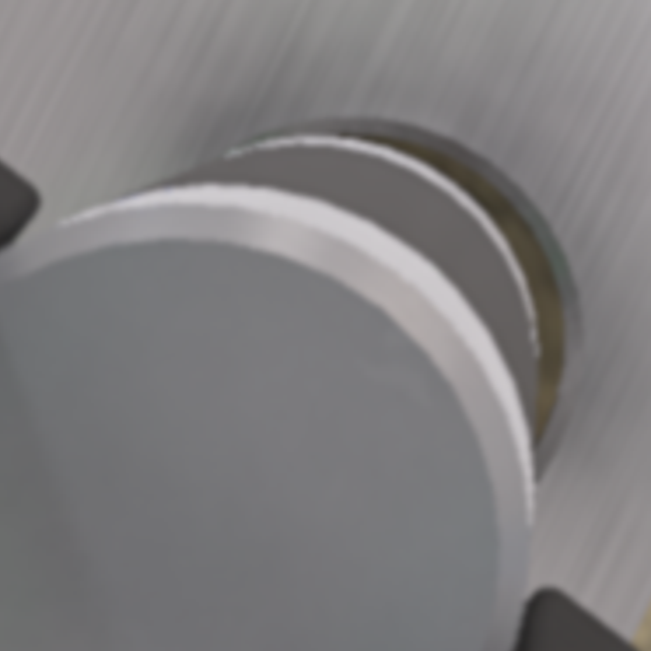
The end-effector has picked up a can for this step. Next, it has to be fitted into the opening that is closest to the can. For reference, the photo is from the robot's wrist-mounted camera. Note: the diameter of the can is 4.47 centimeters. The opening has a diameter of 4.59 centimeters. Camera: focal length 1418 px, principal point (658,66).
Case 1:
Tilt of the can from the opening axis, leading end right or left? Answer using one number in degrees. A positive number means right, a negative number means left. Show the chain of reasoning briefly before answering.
Leading end at (318,353)
50 mm back along its center line: (197,527)
If it were straight, that would be at (184,526)
The difference has a component of 13.5 px right
At about 15.2 px/mm, that's 13.5 / 15.2 = 0.9 mm
Its tail end leans asin(0.9 / 50) = 1° that way, so its leading end points left
Final answer: -1

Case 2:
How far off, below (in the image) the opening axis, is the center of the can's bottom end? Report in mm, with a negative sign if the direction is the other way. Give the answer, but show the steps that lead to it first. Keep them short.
Leading end at (318,353), opening at (351,348)
Gap along the axis ≈ 7.1 mm
Pushed straight in, it lands at (329,338)
Its miss has a component of 9.9 px up in the image
Scale that way ≈ 9.27 px/mm
Offset = 9.9 / 9.27 = 1.1 mm
Final answer: -1.1
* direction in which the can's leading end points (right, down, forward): [-0.08, -0.03, 1.00]
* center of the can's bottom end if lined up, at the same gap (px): (340,364)
